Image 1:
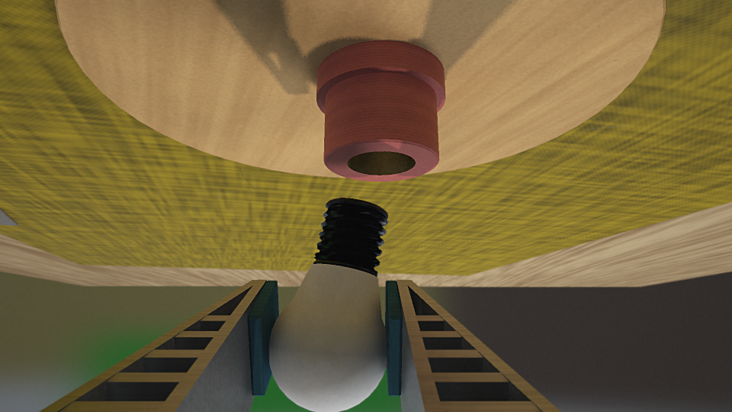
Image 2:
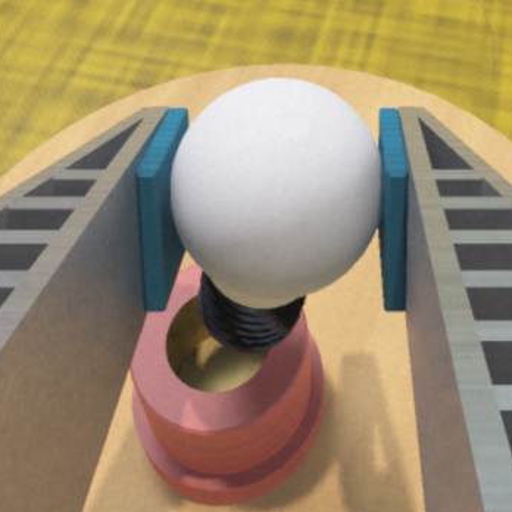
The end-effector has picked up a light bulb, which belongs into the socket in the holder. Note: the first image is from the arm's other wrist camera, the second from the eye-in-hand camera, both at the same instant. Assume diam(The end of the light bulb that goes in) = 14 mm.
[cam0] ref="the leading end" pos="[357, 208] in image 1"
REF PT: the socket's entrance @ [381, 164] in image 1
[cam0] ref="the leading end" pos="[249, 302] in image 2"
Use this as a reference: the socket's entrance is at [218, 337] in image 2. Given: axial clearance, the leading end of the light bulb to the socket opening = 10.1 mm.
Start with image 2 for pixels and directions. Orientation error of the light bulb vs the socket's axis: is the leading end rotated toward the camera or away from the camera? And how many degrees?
away, 5.3°

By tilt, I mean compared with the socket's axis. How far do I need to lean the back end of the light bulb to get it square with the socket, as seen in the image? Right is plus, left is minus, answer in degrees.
-9.7°

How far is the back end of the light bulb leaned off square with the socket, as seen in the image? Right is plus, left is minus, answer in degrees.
9.7°
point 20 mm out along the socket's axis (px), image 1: [382, 254]
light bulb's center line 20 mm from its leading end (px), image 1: [338, 301]
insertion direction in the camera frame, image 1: [0.00, -0.96, 0.27]
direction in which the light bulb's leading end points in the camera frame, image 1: [0.19, -0.94, 0.30]
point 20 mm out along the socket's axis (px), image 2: [202, 263]
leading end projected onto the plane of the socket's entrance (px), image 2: [255, 337]
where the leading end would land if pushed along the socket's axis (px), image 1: [358, 164]
